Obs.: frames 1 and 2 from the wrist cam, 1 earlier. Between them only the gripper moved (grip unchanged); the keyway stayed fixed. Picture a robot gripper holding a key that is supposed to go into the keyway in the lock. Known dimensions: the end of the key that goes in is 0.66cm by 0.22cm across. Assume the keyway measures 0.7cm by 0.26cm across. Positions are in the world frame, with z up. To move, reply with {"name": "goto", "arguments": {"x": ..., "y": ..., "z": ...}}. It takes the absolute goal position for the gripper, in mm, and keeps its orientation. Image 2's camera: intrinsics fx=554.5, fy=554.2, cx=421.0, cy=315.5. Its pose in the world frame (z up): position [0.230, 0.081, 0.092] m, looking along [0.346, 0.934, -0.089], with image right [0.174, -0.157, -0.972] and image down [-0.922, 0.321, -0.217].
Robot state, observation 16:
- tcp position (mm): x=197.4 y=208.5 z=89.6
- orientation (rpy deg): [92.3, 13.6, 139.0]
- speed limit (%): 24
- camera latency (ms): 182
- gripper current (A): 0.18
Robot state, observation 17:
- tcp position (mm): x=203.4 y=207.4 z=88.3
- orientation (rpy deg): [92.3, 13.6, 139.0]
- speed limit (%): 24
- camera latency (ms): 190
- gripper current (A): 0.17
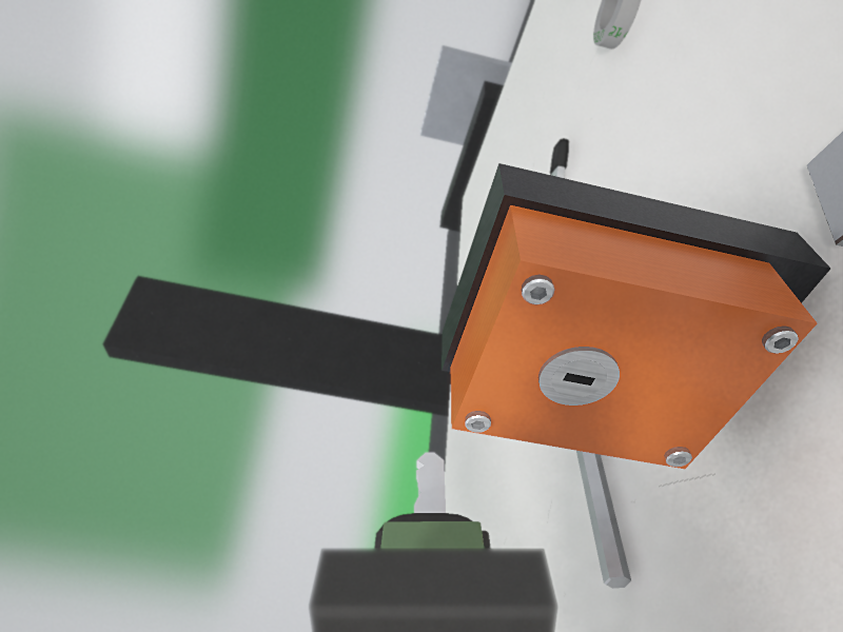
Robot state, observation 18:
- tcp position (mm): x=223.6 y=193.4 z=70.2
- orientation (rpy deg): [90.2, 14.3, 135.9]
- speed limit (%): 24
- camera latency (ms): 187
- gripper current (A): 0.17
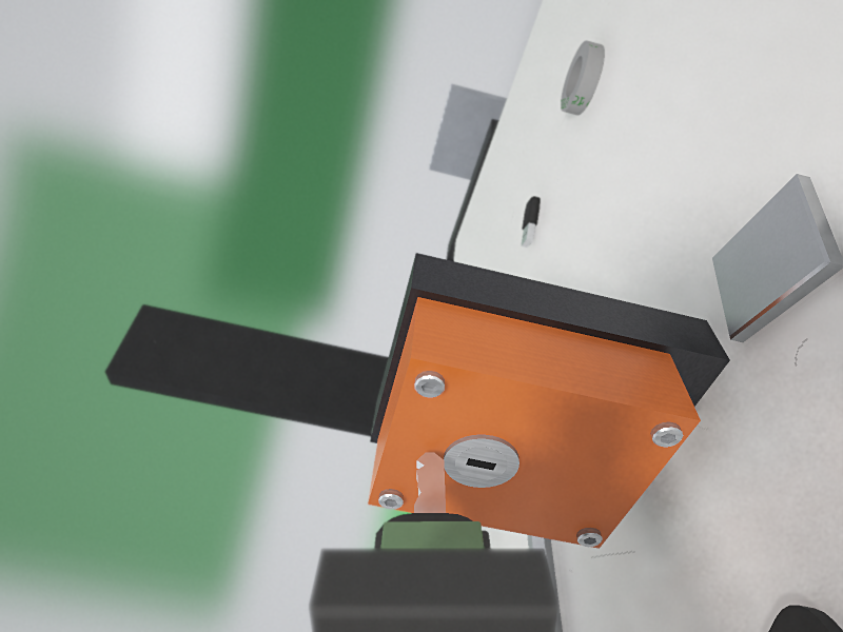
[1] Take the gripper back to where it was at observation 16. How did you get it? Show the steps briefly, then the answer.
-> Now at x=223.6 y=193.4 z=70.2
Move by x=-26.2 y=15.1 z=19.4
x: 223.6 - 26.2 = 197.4
y: 193.4 + 15.1 = 208.5
z: 70.2 + 19.4 = 89.6
=> {"name": "goto", "arguments": {"x": 197.4, "y": 208.5, "z": 89.6}}
